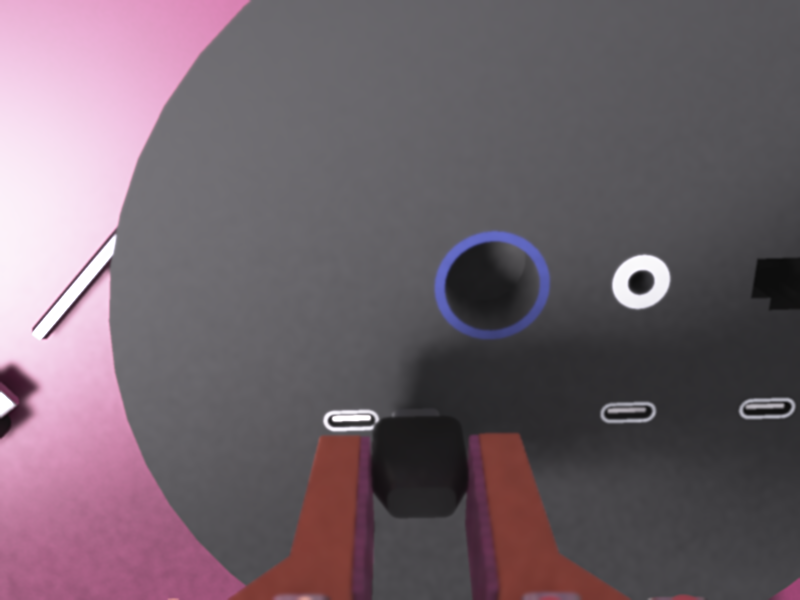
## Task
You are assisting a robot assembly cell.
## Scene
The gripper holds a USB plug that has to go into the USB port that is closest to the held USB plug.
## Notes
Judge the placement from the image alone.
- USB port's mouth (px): (351, 420)
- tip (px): (415, 414)
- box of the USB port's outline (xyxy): [327, 412, 375, 427]
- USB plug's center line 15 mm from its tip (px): (419, 462)
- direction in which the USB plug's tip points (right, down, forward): [0.00, -0.37, 0.93]
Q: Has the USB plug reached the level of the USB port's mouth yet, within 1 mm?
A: yes
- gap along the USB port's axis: 0.1 mm
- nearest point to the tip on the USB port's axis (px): (351, 420)
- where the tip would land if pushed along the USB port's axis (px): (415, 413)
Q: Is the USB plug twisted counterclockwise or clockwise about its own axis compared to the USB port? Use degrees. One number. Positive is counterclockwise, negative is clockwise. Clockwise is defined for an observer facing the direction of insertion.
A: -1
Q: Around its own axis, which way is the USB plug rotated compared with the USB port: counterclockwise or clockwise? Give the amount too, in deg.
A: clockwise, 1 degree
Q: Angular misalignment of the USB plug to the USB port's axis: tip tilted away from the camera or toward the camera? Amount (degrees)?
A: 0 degrees
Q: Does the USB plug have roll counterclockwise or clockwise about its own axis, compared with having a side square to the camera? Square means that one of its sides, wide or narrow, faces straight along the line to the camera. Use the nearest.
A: clockwise
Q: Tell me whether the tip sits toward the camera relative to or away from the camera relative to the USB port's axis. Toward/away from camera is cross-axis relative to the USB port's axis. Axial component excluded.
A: toward
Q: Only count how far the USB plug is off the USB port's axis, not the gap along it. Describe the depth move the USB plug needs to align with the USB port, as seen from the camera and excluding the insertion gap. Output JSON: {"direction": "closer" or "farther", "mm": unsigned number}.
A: {"direction": "farther", "mm": 1.5}
